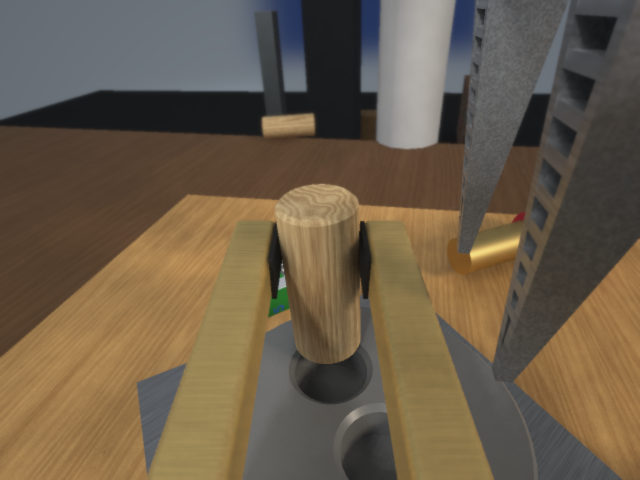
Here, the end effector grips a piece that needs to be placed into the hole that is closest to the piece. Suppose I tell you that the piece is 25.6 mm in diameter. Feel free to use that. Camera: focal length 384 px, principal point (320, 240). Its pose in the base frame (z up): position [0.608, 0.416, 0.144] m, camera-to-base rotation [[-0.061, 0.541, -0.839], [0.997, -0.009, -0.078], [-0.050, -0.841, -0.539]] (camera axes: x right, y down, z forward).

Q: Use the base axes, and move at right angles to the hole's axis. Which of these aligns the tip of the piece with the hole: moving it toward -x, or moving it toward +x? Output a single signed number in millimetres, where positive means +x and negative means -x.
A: +11.1
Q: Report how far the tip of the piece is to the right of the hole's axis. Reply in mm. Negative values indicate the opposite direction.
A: -0.5
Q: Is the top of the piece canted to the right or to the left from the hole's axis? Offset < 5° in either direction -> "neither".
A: neither
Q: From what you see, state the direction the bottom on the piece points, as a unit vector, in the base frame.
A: [-0.02, 0.02, -1.00]
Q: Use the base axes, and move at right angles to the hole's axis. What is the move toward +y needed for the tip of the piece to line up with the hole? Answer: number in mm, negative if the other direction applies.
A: +1.5
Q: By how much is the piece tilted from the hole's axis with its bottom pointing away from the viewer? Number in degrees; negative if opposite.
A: +1.0
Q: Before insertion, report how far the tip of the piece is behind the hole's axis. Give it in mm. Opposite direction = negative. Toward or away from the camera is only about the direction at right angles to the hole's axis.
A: +11.2
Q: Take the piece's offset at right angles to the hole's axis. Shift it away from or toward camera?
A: Toward
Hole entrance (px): (330, 366)
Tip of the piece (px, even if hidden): (327, 339)
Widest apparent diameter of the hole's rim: 73 px
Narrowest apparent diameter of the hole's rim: 60 px
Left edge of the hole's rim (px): (294, 368)
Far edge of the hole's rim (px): (329, 339)
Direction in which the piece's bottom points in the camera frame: [0.07, 0.83, 0.55]
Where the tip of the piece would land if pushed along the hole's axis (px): (327, 343)
